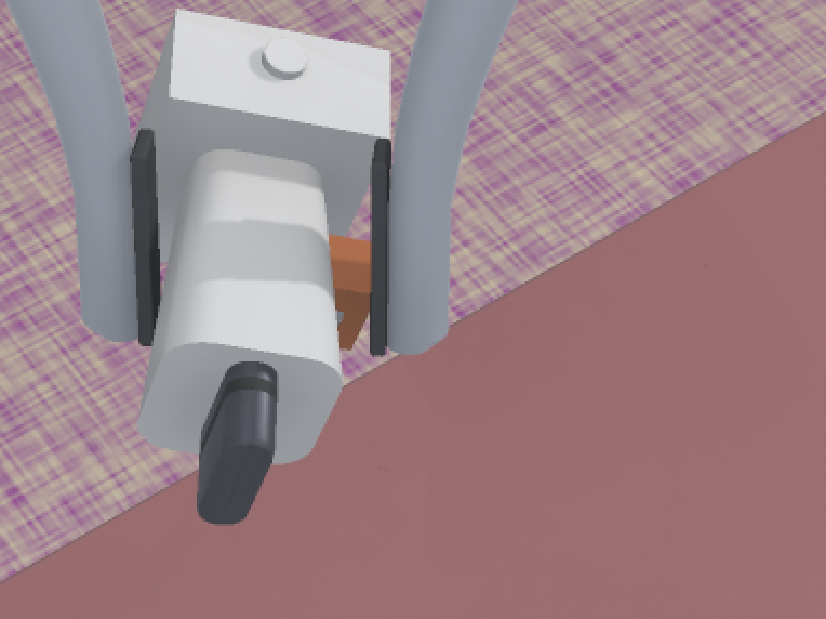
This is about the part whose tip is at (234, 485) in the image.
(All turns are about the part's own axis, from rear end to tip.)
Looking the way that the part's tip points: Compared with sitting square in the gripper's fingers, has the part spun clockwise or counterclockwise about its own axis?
counterclockwise

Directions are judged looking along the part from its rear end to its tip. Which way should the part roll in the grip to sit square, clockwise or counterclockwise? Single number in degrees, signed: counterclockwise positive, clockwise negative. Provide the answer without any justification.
-17

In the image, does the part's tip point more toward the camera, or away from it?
toward

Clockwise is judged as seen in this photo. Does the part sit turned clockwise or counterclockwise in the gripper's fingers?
clockwise
